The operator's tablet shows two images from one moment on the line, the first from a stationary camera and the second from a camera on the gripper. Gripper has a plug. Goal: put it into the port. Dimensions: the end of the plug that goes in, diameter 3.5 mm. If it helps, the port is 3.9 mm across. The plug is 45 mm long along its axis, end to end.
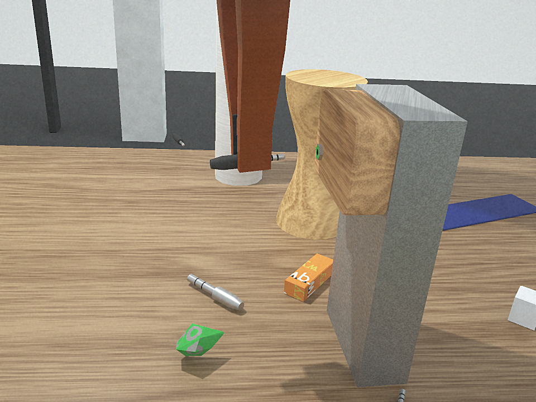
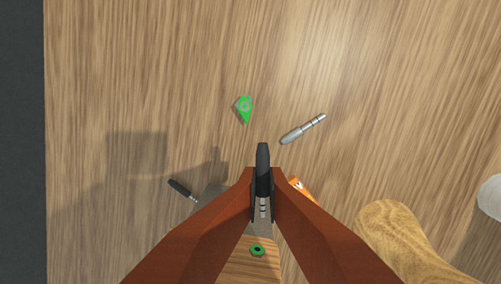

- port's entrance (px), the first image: (317, 152)
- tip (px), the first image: (284, 156)
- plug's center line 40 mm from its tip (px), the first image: (219, 163)
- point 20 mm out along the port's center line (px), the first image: (284, 152)
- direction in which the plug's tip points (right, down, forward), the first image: [0.96, -0.12, 0.27]
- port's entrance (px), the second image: (257, 249)
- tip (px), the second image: (262, 217)
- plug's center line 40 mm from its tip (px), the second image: (262, 151)
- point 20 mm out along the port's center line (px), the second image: (262, 219)
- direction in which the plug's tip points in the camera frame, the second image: [0.01, 0.98, 0.18]
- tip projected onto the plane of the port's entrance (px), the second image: (257, 245)
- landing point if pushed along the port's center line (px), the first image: (317, 156)
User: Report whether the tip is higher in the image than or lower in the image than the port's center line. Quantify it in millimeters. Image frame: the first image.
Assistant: lower, 2.8 mm
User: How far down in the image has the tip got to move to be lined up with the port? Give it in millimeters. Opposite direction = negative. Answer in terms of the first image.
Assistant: -2.8
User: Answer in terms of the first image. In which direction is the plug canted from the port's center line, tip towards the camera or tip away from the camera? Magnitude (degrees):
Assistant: away, 7°
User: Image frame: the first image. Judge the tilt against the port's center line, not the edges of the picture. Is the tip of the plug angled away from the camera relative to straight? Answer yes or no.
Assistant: yes
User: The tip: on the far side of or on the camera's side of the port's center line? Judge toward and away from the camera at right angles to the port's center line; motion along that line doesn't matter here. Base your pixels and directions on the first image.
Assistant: far side
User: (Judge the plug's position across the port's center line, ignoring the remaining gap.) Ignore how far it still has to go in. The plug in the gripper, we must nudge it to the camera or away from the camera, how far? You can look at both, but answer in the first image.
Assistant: To the camera, 1.0 mm.
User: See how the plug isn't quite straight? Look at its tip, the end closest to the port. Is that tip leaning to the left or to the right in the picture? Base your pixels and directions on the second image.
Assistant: Right
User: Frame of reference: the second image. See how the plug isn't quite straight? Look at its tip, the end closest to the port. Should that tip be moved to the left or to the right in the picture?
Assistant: Left
